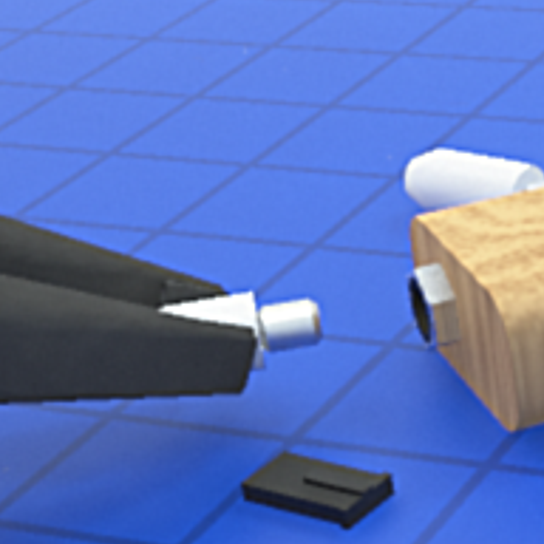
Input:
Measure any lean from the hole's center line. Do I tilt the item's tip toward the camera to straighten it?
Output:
No.
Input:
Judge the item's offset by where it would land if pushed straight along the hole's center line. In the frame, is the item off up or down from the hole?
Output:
up
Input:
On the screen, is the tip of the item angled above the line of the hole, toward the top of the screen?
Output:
No
